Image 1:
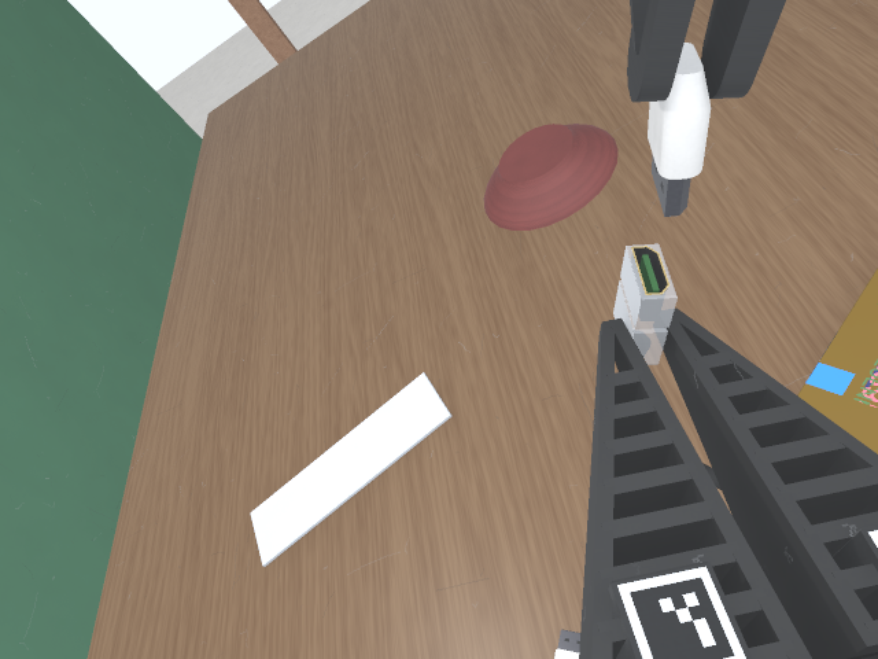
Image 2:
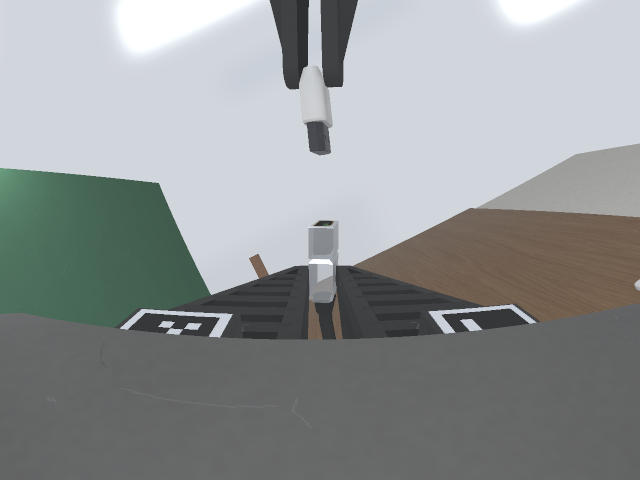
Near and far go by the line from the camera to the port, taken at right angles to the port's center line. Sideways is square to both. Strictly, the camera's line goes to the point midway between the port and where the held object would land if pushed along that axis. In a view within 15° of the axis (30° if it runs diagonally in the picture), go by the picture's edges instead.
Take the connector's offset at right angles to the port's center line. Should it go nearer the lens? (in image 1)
No

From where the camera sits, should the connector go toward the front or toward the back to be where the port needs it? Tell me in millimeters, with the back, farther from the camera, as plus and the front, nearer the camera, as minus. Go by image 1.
+2.4 mm

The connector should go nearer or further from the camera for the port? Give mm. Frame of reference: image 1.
Further, 2.4 mm.

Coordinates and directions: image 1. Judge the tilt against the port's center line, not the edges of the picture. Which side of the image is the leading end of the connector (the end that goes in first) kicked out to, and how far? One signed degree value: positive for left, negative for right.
-6°
